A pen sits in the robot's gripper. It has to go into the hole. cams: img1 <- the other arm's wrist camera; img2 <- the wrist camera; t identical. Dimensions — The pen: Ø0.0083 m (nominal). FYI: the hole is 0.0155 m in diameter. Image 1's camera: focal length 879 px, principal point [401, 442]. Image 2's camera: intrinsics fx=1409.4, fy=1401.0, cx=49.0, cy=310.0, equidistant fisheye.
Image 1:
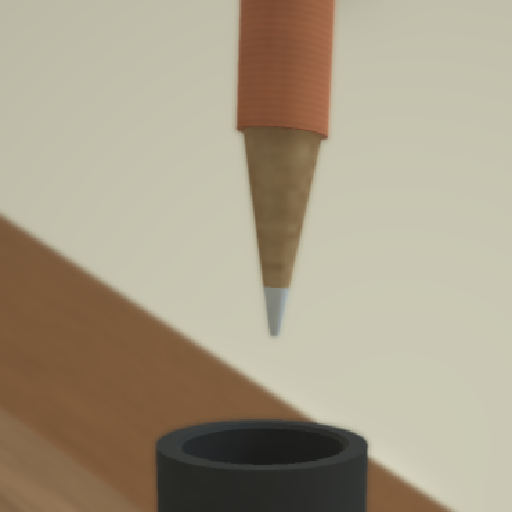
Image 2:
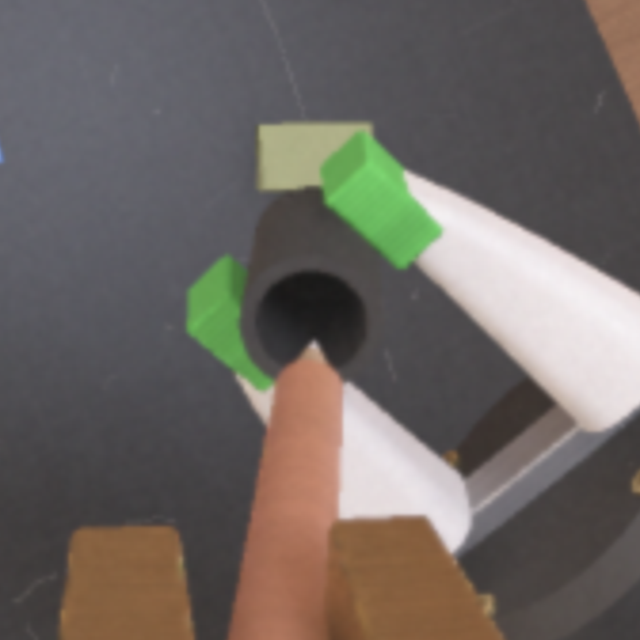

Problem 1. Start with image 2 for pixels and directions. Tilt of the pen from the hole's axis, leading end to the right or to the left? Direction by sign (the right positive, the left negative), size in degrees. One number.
1

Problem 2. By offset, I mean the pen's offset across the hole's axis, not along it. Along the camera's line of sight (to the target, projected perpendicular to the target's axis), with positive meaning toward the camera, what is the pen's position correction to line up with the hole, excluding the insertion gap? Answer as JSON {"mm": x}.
{"mm": -0.9}

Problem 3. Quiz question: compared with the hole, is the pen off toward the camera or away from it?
Toward it

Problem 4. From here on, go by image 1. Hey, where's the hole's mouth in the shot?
[263, 441]

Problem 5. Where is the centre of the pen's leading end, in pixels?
[274, 336]

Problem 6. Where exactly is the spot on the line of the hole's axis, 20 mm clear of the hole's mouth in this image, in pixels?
[264, 228]

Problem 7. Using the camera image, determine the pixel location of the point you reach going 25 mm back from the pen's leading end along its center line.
[285, 53]

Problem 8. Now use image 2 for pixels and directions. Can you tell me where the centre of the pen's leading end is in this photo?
[313, 346]

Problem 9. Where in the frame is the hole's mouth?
[311, 324]

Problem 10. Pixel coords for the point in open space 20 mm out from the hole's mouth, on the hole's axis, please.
[308, 381]

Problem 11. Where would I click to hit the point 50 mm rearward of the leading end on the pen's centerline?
[296, 503]

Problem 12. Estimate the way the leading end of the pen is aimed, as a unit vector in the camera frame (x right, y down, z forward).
[0.21, -0.28, 0.94]

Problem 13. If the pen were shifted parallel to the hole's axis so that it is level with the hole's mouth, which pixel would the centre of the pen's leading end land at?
[314, 319]

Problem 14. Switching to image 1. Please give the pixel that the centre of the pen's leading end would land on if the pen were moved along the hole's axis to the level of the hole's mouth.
[273, 441]
